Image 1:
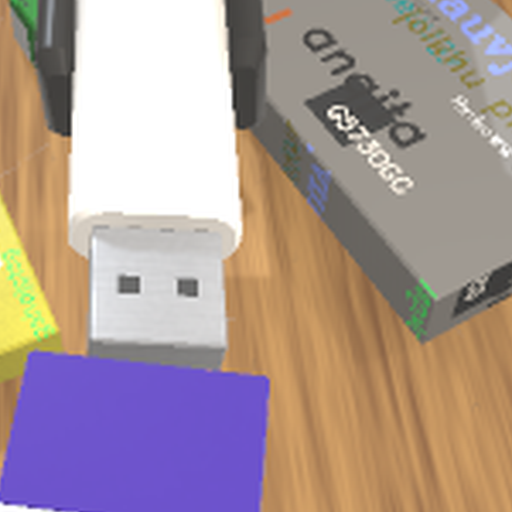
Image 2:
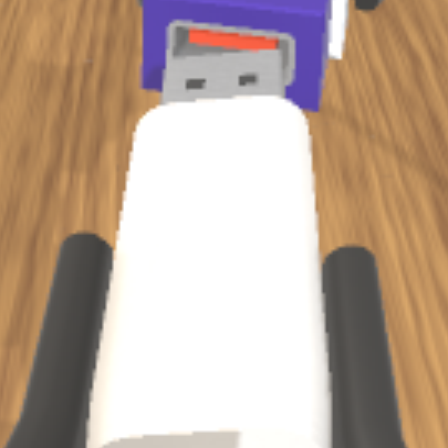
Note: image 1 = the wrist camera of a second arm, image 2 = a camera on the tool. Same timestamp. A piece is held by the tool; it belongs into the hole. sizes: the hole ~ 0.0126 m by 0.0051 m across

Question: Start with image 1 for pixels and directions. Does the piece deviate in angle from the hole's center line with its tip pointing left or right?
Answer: Right
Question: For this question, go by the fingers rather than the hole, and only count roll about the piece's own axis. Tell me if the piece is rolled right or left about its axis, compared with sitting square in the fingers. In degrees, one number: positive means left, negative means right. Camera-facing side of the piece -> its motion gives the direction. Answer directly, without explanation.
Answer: -9
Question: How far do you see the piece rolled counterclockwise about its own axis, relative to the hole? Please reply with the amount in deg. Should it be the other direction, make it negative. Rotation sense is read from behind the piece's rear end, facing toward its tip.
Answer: 9
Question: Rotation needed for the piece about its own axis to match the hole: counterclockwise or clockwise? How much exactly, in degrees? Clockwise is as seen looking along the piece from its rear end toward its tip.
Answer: 9 deg clockwise
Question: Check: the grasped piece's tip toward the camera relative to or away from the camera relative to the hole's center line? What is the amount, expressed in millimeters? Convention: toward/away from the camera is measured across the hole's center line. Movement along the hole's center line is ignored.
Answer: 0 mm
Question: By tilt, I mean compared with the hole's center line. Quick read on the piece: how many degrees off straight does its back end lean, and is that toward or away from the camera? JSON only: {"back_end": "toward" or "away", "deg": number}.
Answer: {"back_end": "away", "deg": 2}
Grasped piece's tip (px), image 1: (156, 356)
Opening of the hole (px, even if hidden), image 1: (151, 394)
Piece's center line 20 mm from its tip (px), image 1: (153, 172)
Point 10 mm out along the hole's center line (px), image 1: (166, 292)
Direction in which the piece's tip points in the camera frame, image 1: [-0.02, 0.76, -0.65]
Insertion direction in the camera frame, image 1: [-0.16, 0.77, -0.62]
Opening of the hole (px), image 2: (230, 53)
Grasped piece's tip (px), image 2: (225, 70)
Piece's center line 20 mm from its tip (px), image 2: (220, 192)
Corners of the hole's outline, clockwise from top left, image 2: (174, 25), (289, 39), (286, 81), (172, 66)
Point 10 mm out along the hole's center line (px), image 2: (213, 103)
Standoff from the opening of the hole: 4 mm
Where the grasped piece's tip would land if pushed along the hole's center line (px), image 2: (231, 53)
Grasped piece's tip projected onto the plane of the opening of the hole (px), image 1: (150, 394)
